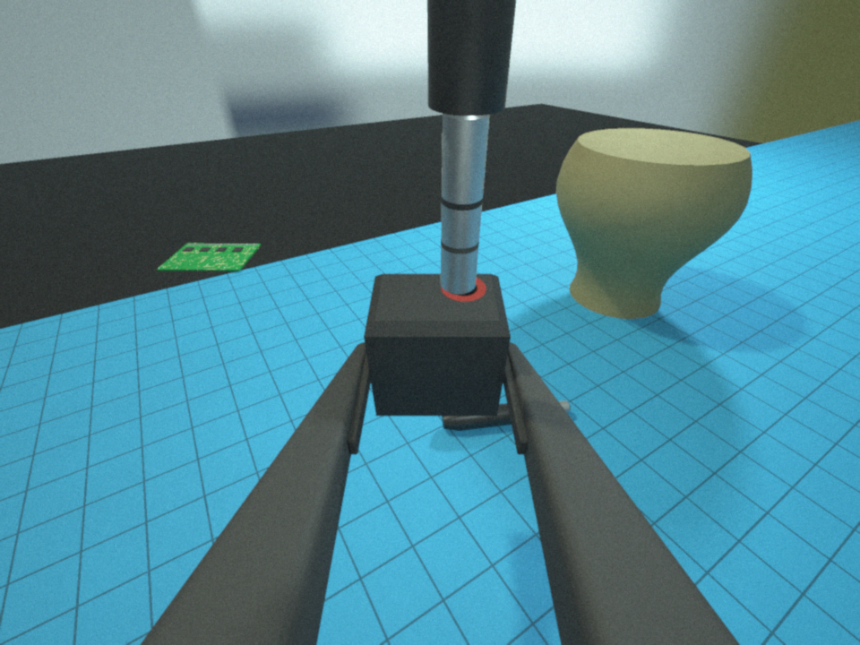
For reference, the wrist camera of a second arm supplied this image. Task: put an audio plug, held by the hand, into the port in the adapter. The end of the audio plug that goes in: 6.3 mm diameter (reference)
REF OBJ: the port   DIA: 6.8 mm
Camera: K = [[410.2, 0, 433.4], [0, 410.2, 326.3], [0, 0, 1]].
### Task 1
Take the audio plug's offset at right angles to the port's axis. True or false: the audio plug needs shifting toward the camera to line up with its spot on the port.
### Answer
False
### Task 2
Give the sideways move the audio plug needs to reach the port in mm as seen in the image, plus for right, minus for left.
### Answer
+1.2 mm
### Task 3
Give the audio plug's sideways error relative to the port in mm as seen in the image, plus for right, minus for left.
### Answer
-1.2 mm
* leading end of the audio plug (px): (457, 287)
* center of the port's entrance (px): (463, 287)
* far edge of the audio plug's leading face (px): (458, 280)
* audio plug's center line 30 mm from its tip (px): (466, 105)
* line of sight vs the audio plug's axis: 54 degrees
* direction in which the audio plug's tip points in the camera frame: [0.00, 0.75, 0.67]
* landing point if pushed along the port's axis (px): (455, 344)
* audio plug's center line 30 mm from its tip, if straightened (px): (466, 105)
